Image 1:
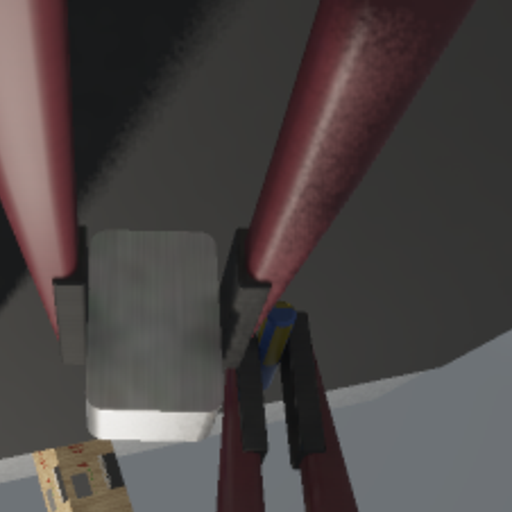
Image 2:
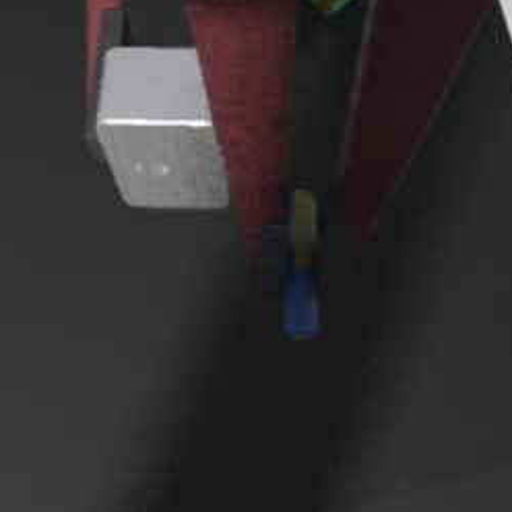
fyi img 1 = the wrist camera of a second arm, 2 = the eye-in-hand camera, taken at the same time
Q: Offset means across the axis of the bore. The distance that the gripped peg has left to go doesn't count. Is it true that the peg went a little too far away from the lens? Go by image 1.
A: Yes

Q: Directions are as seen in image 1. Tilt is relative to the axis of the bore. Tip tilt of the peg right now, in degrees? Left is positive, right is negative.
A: +2°

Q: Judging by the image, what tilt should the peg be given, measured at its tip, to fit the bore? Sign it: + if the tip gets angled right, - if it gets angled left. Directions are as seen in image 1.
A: 2°

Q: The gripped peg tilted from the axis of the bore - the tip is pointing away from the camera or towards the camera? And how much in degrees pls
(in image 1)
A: Away, 4 deg

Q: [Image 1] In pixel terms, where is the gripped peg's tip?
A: (281, 311)

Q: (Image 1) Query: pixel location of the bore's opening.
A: (132, 354)

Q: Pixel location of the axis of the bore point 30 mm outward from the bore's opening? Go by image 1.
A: (128, 402)

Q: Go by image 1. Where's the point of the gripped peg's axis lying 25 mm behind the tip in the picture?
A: (263, 363)

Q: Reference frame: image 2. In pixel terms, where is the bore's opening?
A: (152, 169)

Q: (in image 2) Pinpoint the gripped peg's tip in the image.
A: (299, 196)

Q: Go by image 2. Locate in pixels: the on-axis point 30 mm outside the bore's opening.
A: (139, 298)

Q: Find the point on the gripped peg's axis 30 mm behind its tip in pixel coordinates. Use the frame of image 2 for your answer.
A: (300, 317)

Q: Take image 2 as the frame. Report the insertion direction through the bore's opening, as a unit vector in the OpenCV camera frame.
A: [0.05, -0.92, 0.38]

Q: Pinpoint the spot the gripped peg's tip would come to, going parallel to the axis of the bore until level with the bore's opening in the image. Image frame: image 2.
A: (299, 195)

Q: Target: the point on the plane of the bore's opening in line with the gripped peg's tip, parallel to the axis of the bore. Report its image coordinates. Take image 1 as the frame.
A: (282, 311)

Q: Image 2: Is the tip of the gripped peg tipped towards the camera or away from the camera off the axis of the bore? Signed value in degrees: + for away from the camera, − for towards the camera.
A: 5
